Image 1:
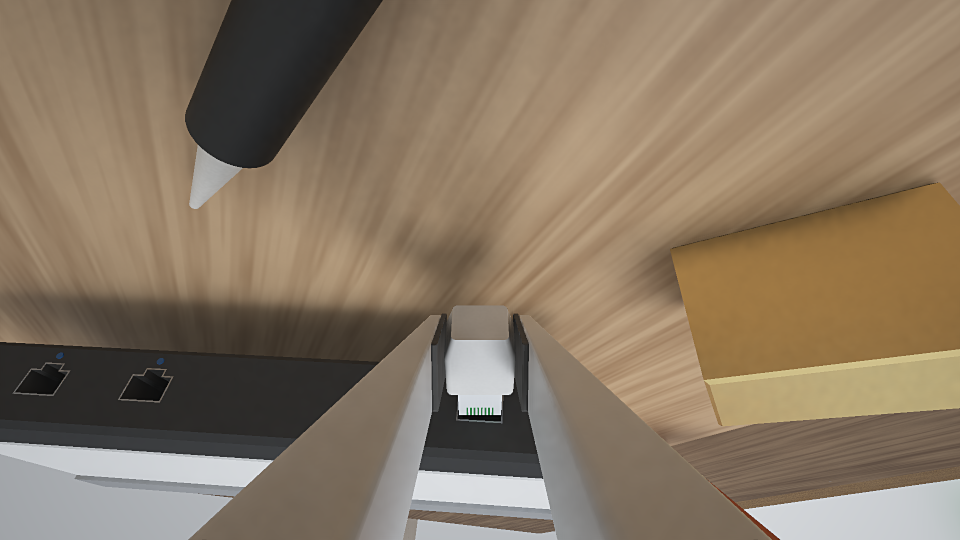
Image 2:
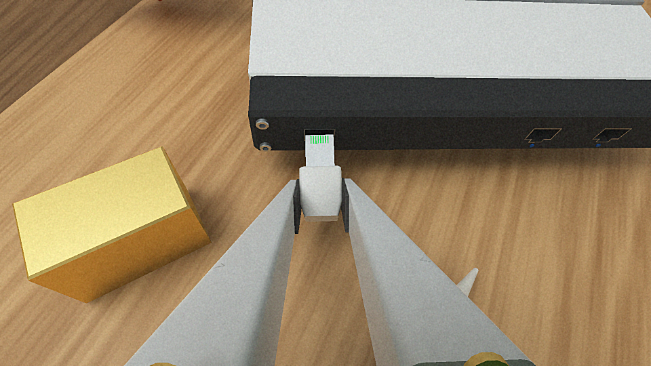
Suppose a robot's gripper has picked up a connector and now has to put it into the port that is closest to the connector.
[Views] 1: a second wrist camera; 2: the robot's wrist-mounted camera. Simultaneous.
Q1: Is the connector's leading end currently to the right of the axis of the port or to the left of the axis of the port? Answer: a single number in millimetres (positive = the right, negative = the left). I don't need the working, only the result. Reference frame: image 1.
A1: 0.0

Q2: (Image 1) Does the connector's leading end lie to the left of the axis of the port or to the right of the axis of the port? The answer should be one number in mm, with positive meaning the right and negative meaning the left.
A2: 0.0

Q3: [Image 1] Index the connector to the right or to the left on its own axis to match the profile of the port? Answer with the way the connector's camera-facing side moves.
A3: left
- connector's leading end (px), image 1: (479, 404)
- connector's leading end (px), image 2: (319, 137)

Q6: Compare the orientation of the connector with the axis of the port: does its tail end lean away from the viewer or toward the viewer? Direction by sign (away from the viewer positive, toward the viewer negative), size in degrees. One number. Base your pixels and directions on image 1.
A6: 12.1

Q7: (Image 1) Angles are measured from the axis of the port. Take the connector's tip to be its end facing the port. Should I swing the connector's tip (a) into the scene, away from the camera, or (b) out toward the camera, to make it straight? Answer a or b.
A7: a
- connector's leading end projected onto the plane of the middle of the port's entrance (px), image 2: (319, 135)

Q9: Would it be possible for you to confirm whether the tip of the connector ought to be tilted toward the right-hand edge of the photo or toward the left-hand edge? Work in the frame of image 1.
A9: It ought to be tilted toward the right-hand edge.

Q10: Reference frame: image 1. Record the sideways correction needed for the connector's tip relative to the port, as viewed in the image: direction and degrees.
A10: Right, 2.4°
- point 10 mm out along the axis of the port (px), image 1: (479, 394)
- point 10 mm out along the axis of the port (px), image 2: (320, 154)

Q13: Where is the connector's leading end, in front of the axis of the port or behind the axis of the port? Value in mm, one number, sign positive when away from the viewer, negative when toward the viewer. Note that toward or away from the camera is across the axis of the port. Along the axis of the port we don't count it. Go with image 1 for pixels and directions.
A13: 0.3

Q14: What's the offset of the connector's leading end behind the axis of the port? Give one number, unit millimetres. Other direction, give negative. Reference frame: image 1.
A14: 0.3
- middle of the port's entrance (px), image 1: (480, 407)
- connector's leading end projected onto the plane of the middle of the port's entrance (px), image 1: (480, 406)
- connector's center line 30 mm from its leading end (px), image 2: (321, 206)
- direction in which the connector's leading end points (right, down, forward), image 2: [-0.03, -0.96, 0.29]
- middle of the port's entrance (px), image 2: (319, 134)
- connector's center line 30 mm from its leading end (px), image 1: (479, 335)
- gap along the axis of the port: 1.3 mm
